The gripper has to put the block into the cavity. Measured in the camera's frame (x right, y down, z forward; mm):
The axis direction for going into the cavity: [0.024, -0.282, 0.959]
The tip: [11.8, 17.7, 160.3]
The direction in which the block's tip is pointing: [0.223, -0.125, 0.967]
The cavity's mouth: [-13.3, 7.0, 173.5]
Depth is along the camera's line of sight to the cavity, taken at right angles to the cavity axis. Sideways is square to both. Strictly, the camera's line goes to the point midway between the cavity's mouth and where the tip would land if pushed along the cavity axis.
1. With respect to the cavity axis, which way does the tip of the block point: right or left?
right

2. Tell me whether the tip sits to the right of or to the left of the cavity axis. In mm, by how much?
right, 26 mm

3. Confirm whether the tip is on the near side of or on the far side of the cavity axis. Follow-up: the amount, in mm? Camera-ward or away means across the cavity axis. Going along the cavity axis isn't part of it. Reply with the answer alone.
far side, 5 mm

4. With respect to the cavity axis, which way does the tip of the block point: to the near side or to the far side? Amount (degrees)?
far side, 8°
